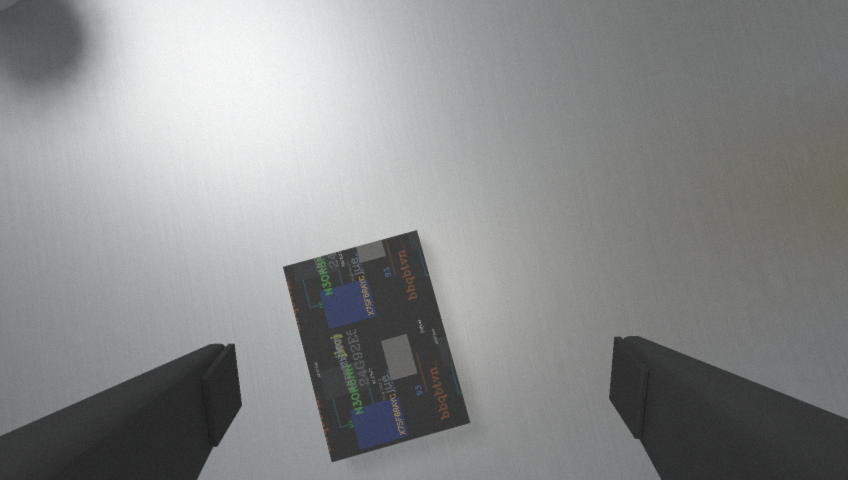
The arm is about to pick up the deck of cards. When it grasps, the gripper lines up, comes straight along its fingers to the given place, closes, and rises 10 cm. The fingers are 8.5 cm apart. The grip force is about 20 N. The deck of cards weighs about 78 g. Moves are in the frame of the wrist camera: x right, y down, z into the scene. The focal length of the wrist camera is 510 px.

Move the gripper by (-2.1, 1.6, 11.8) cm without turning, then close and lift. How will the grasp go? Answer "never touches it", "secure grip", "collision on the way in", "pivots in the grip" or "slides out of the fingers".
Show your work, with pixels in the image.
Open fingertips: (285, 342) and (470, 339)
Their height above the table: 0.9 cm
Way in: clear.
The fingers overlap it by 1.2 cm from their tips.
Width at the pads: 6.9 cm
Once gripped, the pads press on it about 15° from head-on.
Weight: about 78 g
Center of mass: (377, 341)
The pads can hold that.
Answer: secure grip

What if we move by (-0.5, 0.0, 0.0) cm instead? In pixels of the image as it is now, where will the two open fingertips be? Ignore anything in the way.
(215, 374) and (586, 367)

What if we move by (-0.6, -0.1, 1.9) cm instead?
(240, 353) and (560, 347)

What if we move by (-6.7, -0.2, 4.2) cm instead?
(71, 332) and (345, 327)

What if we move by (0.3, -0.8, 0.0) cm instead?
(250, 339) and (622, 332)
